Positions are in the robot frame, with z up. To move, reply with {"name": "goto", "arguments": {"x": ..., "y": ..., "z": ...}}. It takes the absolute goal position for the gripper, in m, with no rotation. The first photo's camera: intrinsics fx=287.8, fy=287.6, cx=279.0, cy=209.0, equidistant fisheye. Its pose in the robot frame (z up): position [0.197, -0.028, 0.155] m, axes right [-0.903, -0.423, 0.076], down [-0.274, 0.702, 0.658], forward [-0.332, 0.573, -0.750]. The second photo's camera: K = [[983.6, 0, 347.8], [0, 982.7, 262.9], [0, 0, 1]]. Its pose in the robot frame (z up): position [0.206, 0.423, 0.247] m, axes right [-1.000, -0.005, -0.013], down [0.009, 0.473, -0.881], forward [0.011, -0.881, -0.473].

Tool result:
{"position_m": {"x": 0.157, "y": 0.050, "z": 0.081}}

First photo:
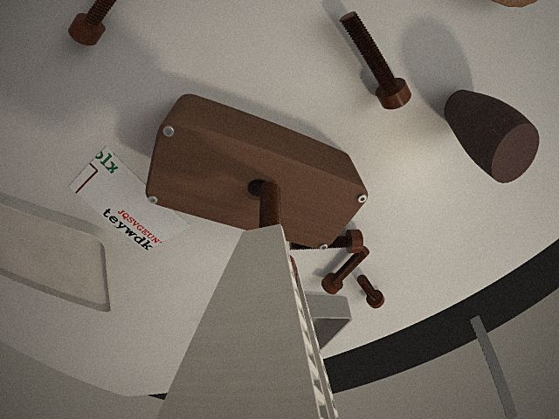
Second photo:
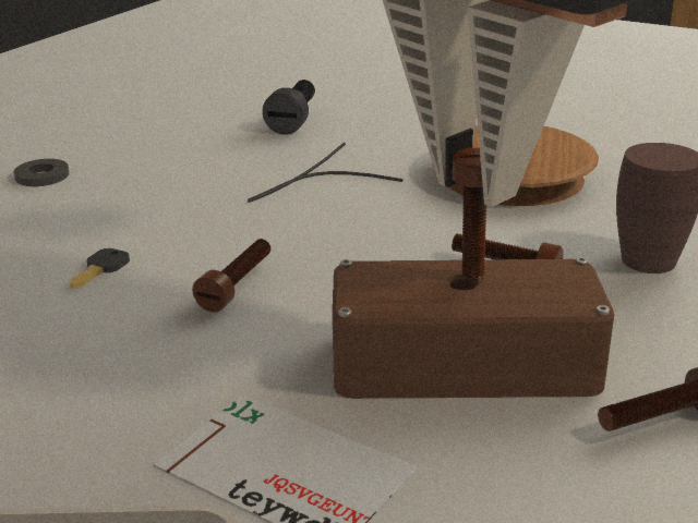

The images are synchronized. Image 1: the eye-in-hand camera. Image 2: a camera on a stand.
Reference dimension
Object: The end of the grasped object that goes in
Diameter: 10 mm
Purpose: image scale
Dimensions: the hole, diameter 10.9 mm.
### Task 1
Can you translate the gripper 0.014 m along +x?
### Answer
{"name": "goto", "arguments": {"x": 0.171, "y": 0.050, "z": 0.081}}
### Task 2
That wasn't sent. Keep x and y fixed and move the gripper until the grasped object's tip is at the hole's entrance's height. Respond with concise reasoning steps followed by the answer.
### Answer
Now at {"x": 0.157, "y": 0.050, "z": 0.081}
Move by {"x": 0.000, "y": 0.000, "z": -0.002}
x: 0.157 + 0.000 = 0.157
y: 0.050 + 0.000 = 0.050
z: 0.081 - 0.002 = 0.079
Answer: {"name": "goto", "arguments": {"x": 0.157, "y": 0.050, "z": 0.079}}
